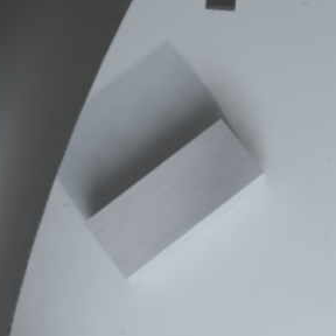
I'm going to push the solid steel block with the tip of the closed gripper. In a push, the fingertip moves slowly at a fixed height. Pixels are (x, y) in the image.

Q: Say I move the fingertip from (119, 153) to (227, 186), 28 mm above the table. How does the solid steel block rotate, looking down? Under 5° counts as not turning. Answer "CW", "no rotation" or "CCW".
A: CW
